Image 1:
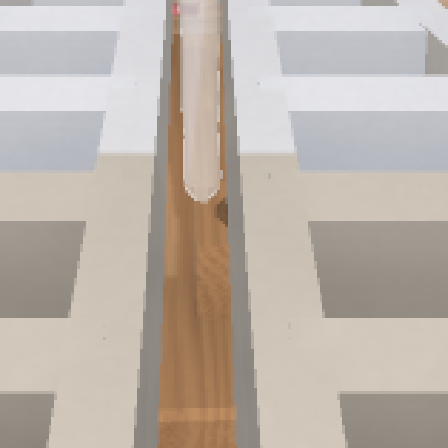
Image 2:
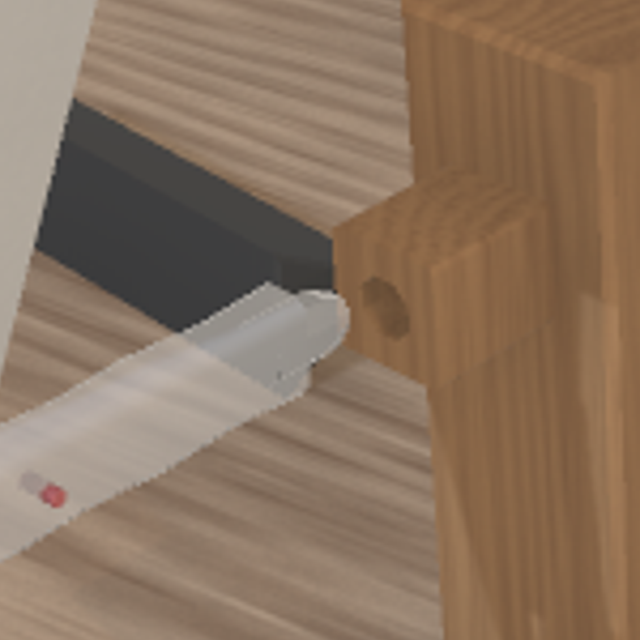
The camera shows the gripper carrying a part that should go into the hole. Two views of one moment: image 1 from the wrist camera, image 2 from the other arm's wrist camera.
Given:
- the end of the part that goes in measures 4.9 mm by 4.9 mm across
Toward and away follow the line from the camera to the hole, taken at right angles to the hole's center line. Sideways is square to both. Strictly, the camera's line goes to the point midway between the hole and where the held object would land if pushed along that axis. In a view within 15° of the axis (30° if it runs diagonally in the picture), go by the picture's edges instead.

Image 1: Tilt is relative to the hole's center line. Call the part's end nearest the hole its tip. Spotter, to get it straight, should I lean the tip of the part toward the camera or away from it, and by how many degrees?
Toward the camera, 2°

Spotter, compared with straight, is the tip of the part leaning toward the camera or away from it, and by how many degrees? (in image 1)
Away from the camera, 2°

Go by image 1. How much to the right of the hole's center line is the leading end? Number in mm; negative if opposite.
-4.5

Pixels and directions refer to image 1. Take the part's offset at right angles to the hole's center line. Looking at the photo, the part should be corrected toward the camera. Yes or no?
No

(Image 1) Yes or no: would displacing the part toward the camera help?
No
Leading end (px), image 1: (202, 193)
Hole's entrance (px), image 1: (233, 211)
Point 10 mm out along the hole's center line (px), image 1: (234, 154)
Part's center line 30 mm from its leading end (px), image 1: (198, 7)
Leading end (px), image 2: (337, 310)
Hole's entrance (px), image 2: (385, 308)
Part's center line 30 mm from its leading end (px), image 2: (21, 481)
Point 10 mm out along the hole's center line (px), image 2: (292, 362)
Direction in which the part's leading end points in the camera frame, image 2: [0.63, -0.34, 0.70]
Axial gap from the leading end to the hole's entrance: 9.2 mm
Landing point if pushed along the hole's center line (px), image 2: (424, 261)
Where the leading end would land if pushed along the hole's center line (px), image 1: (202, 248)
